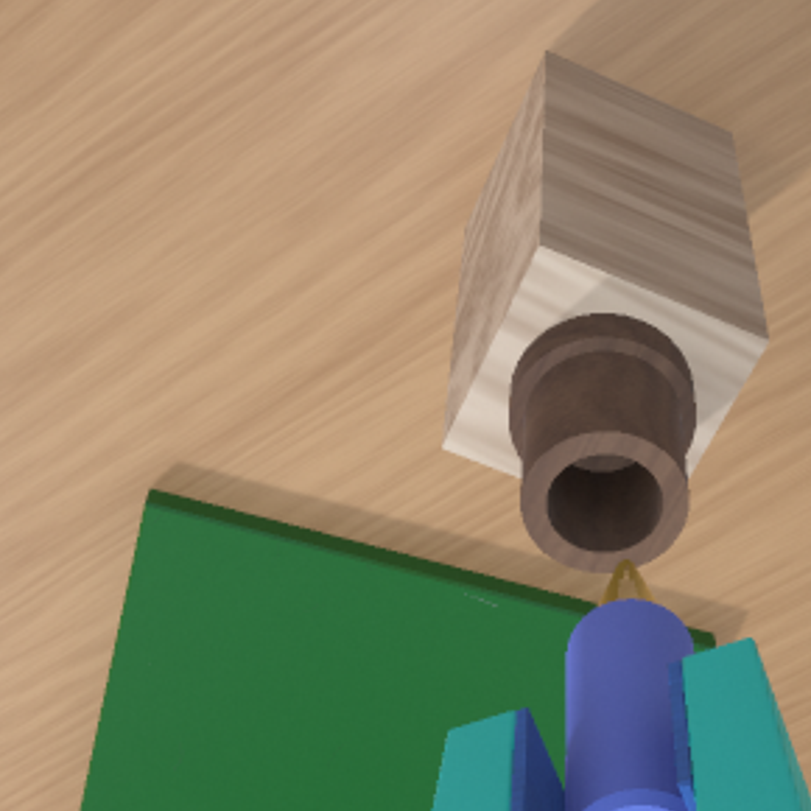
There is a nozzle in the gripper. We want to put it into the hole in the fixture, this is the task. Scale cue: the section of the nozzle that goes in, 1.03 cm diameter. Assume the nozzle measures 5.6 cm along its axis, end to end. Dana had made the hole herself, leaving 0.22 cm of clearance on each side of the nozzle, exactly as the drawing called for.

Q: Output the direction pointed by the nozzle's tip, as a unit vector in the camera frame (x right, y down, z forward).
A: [0.03, -0.48, 0.88]

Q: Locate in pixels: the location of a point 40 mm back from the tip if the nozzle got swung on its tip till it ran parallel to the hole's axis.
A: (635, 807)

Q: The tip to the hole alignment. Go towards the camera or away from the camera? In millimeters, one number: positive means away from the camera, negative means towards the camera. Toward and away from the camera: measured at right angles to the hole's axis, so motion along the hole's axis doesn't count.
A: 5.7

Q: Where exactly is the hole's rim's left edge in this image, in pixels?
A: (546, 506)

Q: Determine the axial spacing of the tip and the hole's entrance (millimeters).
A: 22.0 mm

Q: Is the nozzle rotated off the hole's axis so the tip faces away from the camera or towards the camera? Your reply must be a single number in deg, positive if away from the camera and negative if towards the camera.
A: 9

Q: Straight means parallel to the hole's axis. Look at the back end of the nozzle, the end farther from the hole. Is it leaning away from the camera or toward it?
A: Toward it

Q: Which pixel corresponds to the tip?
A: (625, 567)

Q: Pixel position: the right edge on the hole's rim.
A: (663, 502)

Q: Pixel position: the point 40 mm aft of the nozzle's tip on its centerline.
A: (635, 756)

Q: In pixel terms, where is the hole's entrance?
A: (604, 504)

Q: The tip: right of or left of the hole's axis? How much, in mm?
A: right, 2.3 mm

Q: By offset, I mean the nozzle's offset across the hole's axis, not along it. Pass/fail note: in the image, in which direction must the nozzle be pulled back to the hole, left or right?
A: Left

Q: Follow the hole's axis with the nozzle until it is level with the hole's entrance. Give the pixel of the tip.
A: (621, 465)
